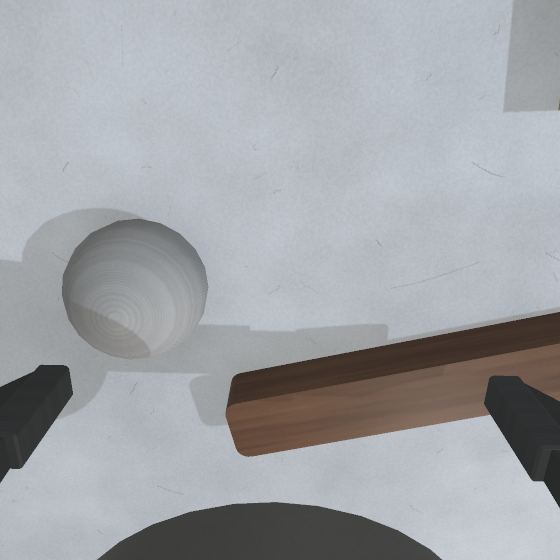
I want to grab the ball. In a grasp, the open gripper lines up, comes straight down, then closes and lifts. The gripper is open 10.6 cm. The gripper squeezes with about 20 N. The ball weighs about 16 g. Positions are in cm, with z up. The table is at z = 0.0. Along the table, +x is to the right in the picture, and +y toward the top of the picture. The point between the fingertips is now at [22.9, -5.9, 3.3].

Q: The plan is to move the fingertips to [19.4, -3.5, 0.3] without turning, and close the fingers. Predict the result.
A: It's held firmly, and lifts cleanly.
